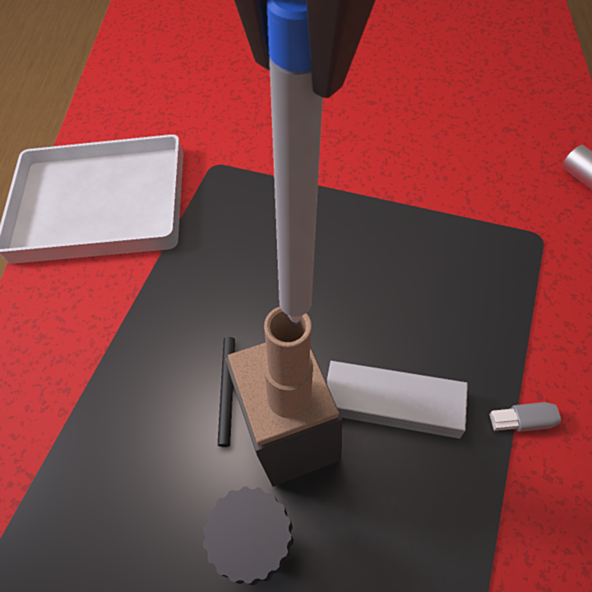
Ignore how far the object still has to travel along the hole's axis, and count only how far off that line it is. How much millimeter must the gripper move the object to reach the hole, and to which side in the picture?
3.0 mm to the left
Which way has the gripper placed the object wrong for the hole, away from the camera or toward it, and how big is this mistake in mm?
Toward the camera, 5.6 mm.
